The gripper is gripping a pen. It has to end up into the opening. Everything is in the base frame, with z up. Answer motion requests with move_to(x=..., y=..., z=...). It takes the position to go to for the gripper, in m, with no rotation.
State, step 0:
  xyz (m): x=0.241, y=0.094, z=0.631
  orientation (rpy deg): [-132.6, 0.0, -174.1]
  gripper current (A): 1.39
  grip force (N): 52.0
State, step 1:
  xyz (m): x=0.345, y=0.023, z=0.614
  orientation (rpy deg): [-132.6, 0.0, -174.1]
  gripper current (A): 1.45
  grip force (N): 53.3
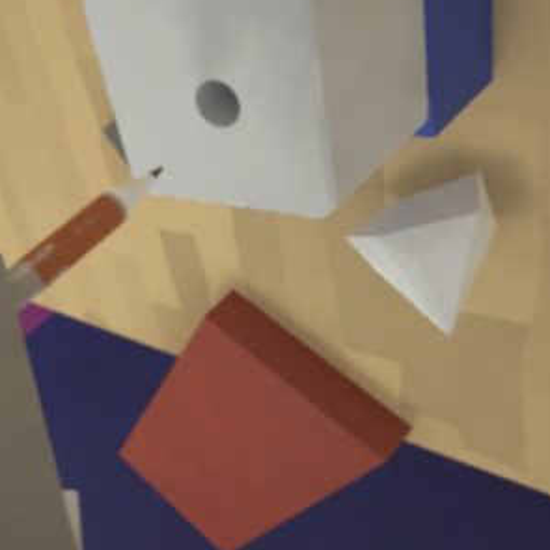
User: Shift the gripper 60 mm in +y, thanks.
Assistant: move_to(x=0.345, y=0.083, z=0.614)
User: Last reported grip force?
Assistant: 53.3 N
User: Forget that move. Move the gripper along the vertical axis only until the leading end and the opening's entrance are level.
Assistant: move_to(x=0.345, y=0.023, z=0.596)
